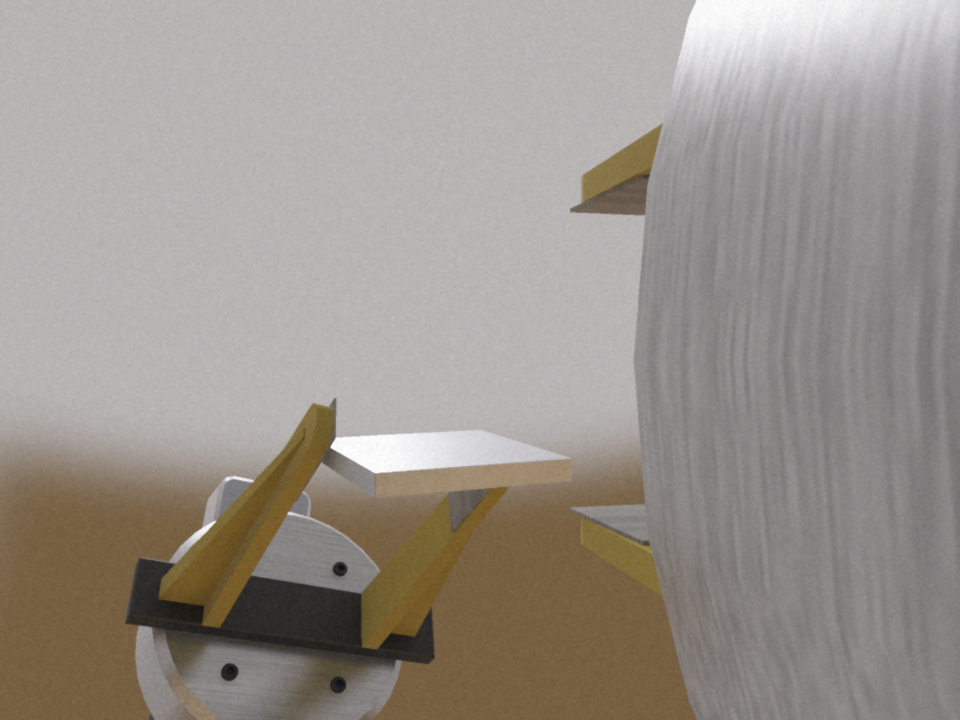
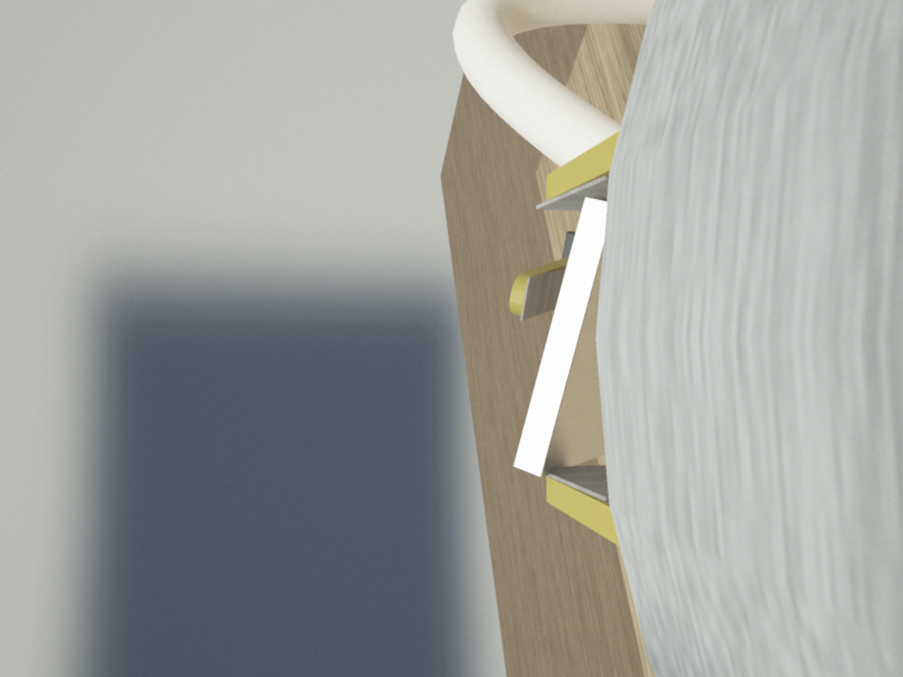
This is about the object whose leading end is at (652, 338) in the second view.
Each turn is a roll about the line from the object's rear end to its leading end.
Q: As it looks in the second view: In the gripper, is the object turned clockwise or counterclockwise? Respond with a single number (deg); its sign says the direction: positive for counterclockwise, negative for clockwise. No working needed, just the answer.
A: -16
